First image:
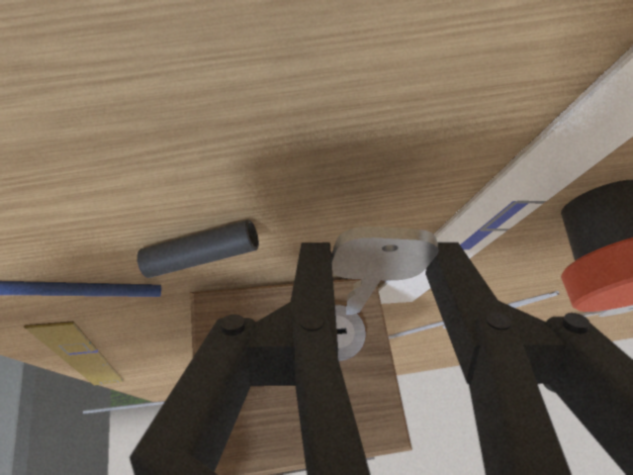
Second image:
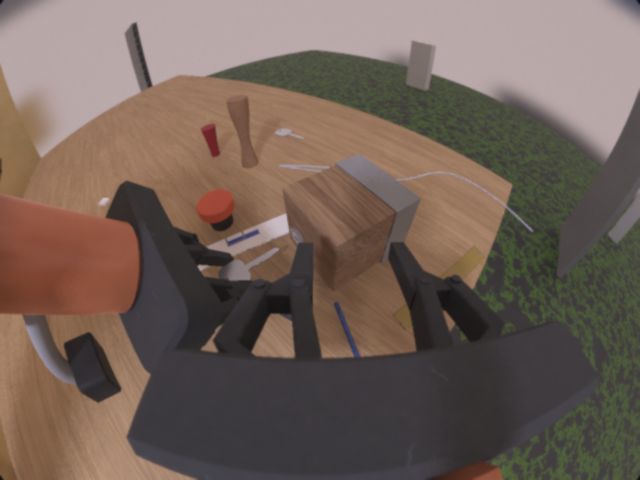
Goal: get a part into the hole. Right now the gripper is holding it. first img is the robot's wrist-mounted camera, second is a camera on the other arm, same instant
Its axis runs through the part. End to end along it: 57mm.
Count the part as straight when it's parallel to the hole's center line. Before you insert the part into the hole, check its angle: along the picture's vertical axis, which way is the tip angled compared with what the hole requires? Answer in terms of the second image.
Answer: Up
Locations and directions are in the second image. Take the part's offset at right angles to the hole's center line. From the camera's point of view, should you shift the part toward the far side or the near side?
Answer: The near side
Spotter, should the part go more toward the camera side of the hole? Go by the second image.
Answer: Yes
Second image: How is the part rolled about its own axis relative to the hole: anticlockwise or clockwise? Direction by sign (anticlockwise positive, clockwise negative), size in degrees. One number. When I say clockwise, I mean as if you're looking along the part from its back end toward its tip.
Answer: -8.6
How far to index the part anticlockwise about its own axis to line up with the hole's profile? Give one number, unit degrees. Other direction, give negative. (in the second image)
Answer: +8.6
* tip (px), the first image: (348, 311)
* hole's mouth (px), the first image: (338, 331)
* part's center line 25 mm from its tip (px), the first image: (364, 284)
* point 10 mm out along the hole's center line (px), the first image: (344, 324)
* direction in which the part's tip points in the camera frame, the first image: [-0.13, 0.45, 0.88]
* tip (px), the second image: (278, 249)
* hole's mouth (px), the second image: (296, 238)
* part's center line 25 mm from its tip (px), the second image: (254, 264)
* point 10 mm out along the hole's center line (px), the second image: (286, 243)
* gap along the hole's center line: 18 mm
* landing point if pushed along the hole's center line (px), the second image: (296, 239)
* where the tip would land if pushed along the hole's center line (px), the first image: (337, 326)
